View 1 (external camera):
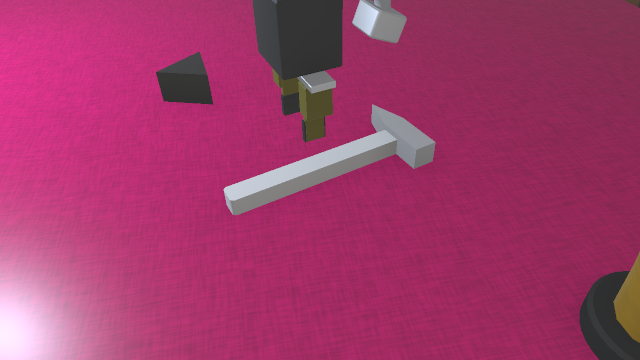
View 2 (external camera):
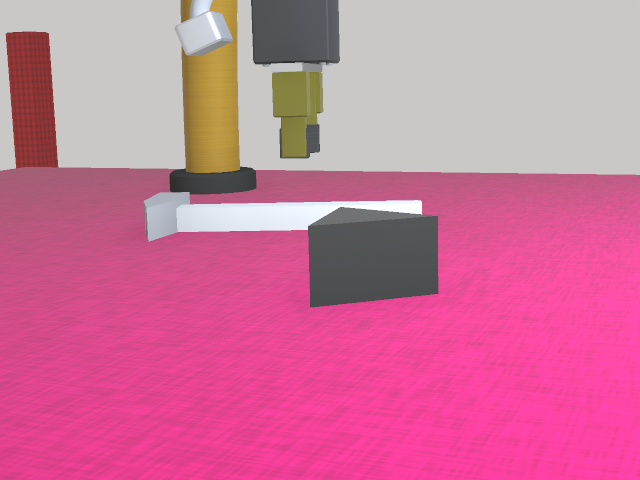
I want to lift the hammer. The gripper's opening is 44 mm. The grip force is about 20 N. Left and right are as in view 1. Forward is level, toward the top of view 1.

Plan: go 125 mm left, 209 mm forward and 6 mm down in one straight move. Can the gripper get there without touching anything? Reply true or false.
true
